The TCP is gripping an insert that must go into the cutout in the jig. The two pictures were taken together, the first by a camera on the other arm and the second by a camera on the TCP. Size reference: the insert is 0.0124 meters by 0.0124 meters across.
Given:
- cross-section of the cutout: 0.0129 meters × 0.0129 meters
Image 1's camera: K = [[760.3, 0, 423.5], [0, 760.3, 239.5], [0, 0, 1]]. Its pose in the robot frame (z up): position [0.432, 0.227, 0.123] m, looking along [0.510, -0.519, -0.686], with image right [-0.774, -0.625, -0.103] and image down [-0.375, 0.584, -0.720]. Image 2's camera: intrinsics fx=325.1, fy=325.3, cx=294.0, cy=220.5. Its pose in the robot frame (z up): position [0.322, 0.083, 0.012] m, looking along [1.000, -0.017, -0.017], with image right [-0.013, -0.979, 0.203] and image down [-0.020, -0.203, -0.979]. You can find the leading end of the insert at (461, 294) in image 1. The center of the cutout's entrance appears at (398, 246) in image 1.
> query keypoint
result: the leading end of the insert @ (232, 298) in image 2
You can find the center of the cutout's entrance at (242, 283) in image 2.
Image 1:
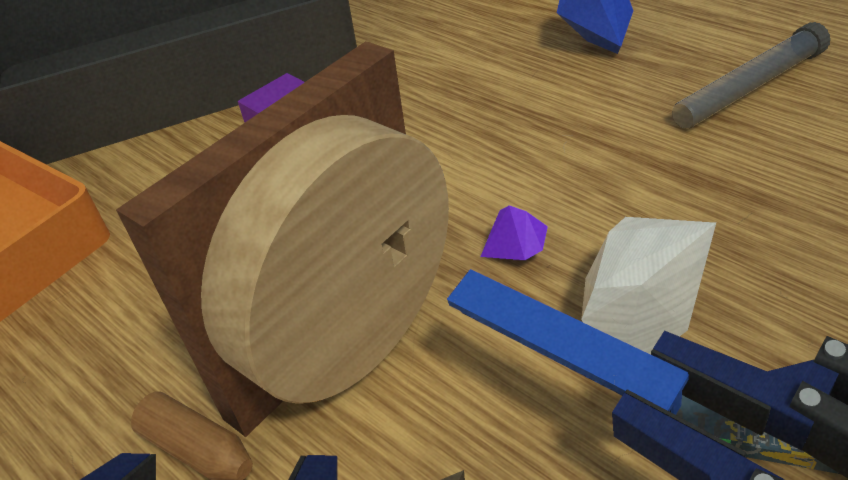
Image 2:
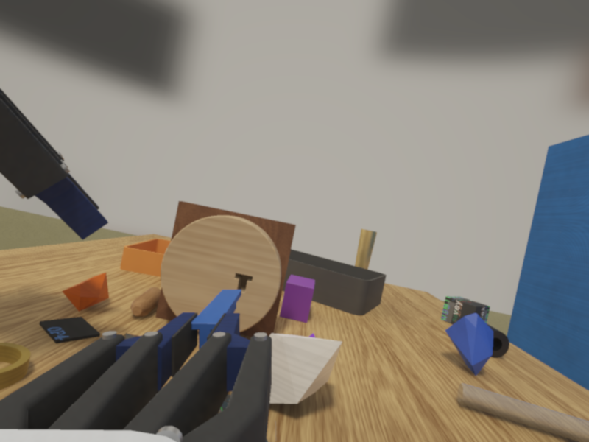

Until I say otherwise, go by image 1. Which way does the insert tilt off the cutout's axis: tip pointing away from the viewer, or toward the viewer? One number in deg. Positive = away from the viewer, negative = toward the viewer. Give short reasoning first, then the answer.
If it were straight, the insert would be seen about 64° from end-on
It's seen about 63° from end-on
Its rear end leans 64 - 63 = 1° toward the viewer, so its tip points away from the viewer
=> 1
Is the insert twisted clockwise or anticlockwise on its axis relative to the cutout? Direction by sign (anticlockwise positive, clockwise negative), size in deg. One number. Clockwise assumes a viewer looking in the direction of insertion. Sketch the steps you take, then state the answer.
Across its tip, its midline runs from (450, 308) to (472, 281)
Matched to the cutout, that would run from (450, 306) to (472, 283)
So it's rolled about 11° anticlockwise
=> 11
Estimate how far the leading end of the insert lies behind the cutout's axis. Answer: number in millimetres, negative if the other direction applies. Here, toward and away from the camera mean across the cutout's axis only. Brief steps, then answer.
Image 1: tip at (461, 294), cutout at (398, 246)
Image 2: tip at (232, 298), cutout at (242, 283)
Let g be the gap along the axis, d the offset away from image 1's camera, and s the offset downward in image 1
s ≈ 4.4 mm
In image 1 it looks 23.9 mm out along the axis: 0.85 g + 0.53 d - 0.01 s = 23.9
In image 2 it looks 0.1 mm across the axis (right is positive): 0.85 d - 0.53 s = 0.1
Solving: g = 26.4 mm, d = 2.9 mm
=> 2.9
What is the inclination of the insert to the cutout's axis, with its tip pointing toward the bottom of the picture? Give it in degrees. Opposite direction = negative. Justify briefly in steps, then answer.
Tip at (461, 294)
50 mm back along its center line: (609, 368)
If it were straight, that would be at (608, 370)
The difference has a component of 1.9 px toward the top of the picture
At about 3.69 px/mm, that's 1.9 / 3.69 = 0.5 mm
Its rear end leans asin(0.5 / 50) = 1° that way, so its tip points toward the bottom of the picture
=> 1
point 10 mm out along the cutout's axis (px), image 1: (422, 258)
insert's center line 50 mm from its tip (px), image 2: (214, 322)
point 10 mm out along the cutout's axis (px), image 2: (240, 286)
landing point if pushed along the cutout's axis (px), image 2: (238, 289)
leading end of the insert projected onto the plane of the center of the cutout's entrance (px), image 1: (396, 261)
